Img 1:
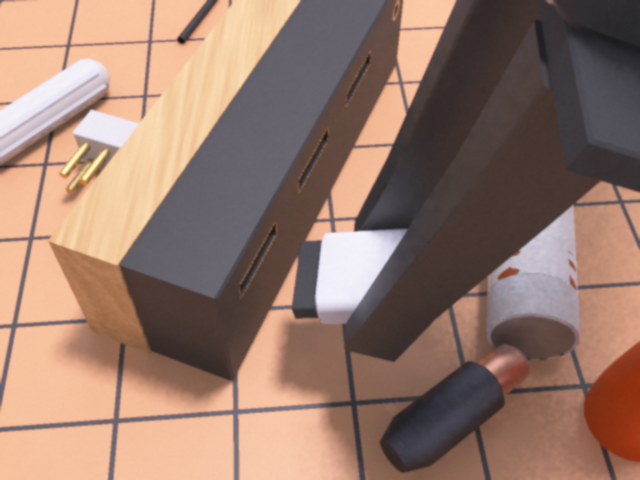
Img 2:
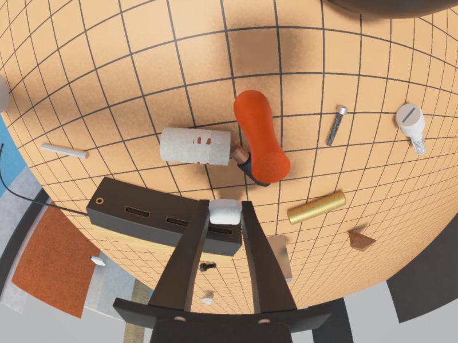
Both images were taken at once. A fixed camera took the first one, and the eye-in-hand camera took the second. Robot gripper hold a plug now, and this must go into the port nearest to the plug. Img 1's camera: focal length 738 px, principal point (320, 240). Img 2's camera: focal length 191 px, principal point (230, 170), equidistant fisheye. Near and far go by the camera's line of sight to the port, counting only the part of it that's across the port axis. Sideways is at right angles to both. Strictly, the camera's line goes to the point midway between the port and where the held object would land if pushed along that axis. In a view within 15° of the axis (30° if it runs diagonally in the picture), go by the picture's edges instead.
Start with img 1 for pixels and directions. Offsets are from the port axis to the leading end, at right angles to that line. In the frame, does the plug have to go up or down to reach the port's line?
It has to go up in the frame.
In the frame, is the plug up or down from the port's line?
It's down from the line in the frame.
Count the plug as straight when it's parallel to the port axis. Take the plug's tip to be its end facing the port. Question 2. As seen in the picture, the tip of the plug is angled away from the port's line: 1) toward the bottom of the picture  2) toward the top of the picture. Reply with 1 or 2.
1
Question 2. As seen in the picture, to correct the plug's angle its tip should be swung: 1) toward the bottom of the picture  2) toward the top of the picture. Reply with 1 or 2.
2
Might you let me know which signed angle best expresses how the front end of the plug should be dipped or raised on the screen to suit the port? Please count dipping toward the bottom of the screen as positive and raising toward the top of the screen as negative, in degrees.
-20°
